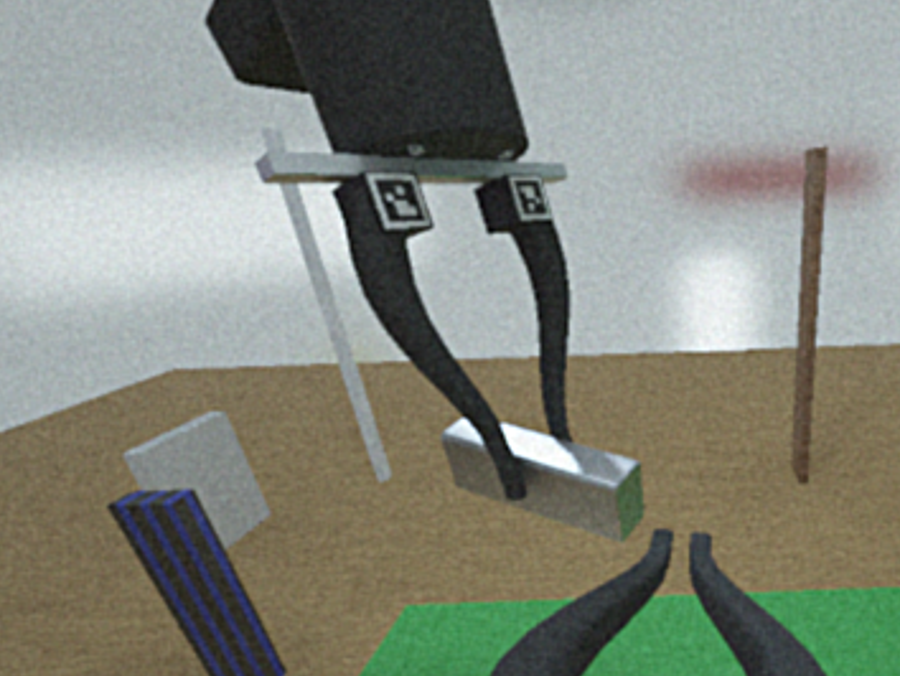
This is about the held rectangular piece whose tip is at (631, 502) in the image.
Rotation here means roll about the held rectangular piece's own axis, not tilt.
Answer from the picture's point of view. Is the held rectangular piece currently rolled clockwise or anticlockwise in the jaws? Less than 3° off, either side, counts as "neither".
Anticlockwise

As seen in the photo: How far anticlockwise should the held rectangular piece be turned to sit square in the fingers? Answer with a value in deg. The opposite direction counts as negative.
-8
